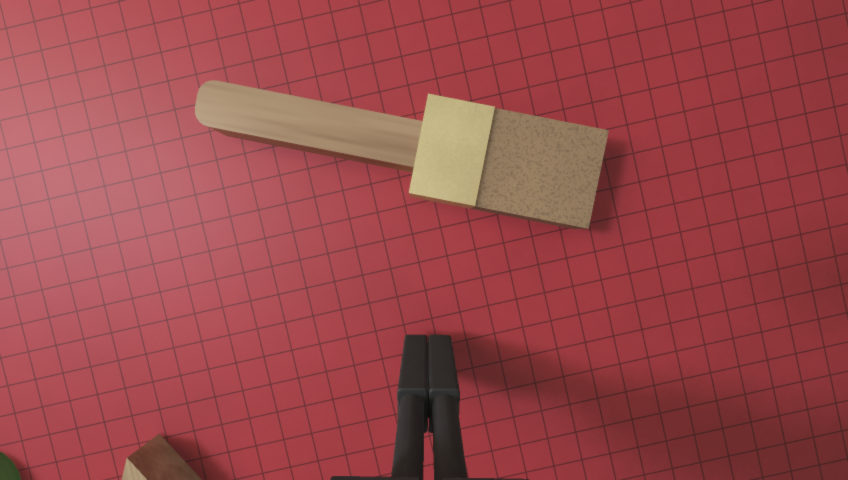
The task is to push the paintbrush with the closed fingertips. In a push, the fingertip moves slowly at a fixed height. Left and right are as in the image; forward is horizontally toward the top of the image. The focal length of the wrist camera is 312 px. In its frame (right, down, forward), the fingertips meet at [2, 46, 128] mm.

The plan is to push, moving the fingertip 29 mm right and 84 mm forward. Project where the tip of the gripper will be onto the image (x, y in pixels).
[499, 145]

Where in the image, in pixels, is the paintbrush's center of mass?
[427, 149]

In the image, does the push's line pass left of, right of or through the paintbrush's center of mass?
Right of it

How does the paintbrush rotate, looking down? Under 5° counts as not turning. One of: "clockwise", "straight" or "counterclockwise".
counterclockwise

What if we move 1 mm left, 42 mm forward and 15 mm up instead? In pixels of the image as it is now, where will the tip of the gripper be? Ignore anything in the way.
[426, 250]

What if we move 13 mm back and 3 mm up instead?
[427, 387]
